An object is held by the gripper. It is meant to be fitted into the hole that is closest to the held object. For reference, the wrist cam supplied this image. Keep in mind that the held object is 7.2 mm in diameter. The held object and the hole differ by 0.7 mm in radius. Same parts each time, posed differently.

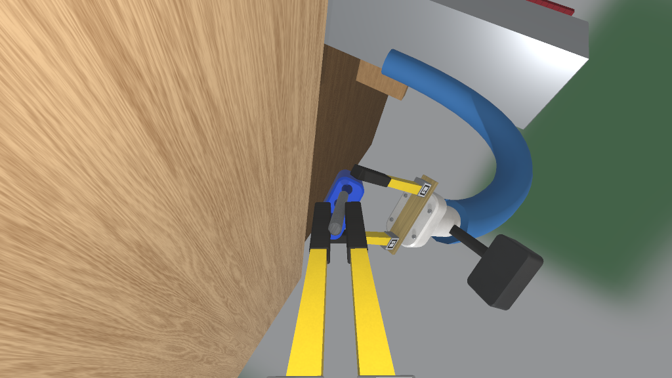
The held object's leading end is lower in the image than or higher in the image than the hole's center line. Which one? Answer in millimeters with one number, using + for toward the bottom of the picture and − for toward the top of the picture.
3.1
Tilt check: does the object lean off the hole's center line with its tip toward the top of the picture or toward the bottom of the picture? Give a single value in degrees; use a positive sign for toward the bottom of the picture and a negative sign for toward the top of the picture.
0
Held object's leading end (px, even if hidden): [343, 195]
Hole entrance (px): [347, 189]

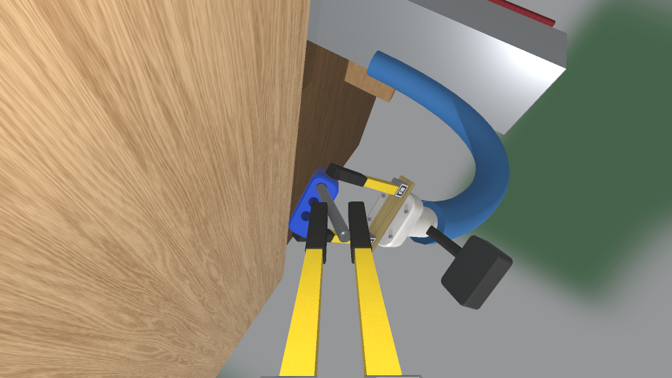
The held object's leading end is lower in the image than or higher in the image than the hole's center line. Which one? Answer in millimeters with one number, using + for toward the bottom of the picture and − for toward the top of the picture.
-1.9
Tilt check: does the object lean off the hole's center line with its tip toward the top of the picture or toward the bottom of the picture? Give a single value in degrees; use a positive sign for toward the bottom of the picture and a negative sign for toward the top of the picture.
-10
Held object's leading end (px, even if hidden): [320, 187]
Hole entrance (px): [321, 187]

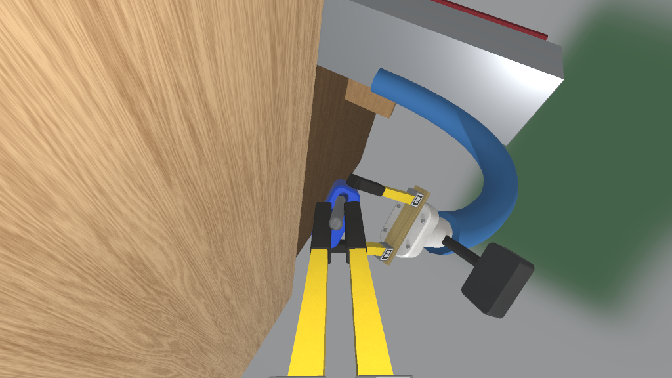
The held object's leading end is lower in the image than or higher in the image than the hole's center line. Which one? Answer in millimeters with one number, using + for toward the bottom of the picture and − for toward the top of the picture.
0.1
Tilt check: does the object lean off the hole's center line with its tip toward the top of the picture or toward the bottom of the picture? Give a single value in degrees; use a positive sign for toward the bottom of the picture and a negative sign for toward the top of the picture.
2
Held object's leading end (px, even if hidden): [340, 200]
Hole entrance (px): [343, 197]
